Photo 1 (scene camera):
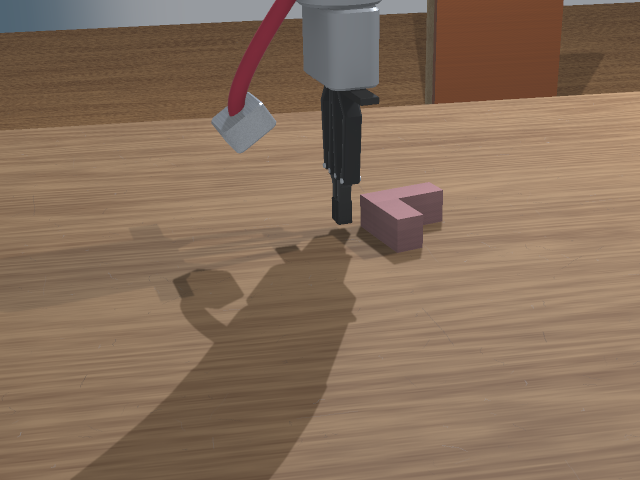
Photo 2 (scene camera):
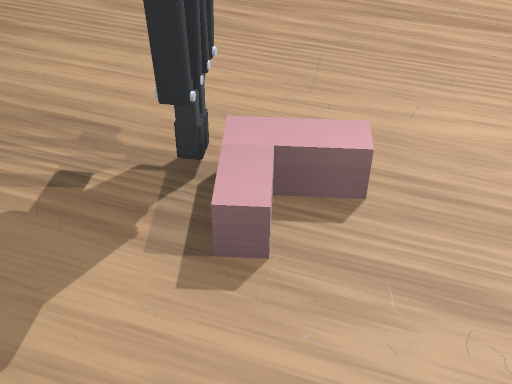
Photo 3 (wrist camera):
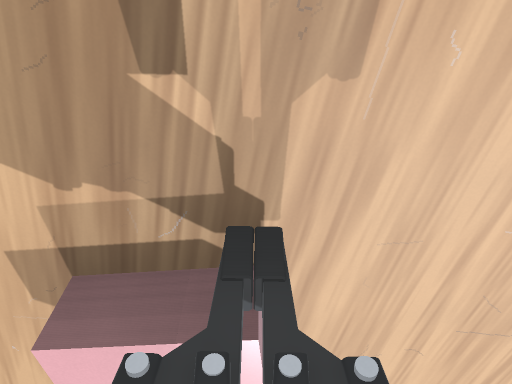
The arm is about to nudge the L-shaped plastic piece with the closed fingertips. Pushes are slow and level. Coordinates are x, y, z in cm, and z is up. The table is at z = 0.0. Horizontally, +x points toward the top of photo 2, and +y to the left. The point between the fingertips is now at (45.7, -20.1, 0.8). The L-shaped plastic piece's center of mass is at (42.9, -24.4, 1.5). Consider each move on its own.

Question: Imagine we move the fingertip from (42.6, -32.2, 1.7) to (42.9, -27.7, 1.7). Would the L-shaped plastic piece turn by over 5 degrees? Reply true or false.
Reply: false

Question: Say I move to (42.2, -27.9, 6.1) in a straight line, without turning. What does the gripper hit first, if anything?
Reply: The L-shaped plastic piece

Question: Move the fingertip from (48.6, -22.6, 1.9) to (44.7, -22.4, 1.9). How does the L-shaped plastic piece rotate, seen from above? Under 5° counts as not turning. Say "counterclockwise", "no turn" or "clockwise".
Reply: counterclockwise

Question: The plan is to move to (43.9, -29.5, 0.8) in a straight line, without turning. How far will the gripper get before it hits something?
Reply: About 1.2 cm

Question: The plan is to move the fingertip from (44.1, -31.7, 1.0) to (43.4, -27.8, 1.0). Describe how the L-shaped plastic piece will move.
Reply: It slides along with almost no turn.

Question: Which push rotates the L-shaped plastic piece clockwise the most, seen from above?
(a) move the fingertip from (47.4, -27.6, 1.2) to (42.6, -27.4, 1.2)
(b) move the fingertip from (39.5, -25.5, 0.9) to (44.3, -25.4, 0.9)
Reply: (a)

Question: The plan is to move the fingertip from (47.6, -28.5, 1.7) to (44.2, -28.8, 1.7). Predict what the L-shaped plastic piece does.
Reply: It slides, and turns clockwise by about 20° (seen from above).
